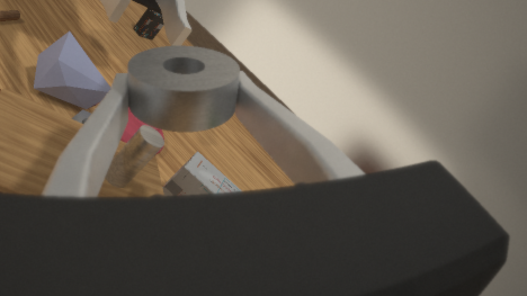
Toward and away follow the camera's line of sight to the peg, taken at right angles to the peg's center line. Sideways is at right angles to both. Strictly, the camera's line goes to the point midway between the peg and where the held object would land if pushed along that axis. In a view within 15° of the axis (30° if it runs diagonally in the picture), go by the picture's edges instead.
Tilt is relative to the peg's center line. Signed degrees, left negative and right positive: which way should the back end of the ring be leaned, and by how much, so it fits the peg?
+33°
